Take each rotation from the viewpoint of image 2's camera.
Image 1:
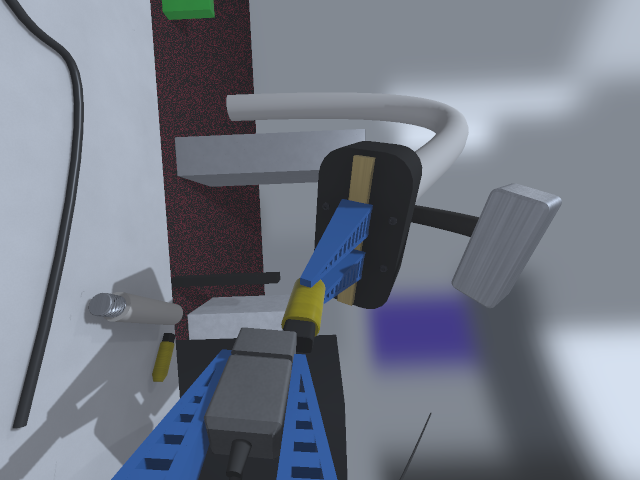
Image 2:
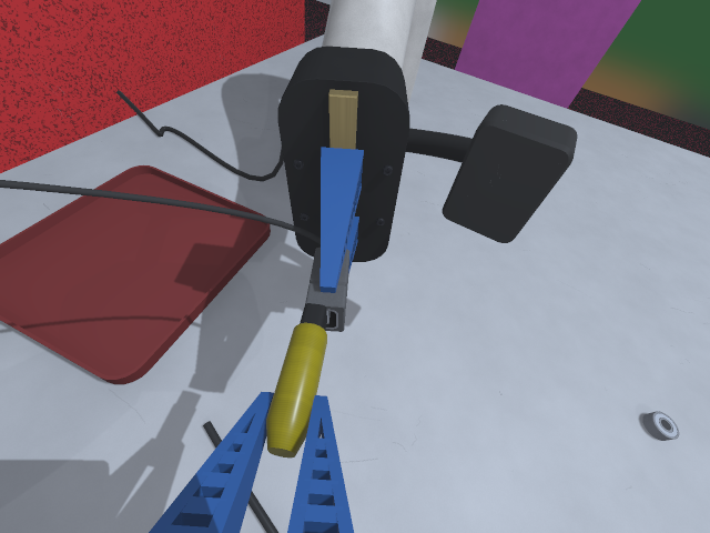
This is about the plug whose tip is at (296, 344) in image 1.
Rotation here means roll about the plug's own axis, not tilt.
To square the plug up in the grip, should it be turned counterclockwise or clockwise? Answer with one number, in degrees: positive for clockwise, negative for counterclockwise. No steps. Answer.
0
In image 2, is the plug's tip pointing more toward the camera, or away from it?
Away
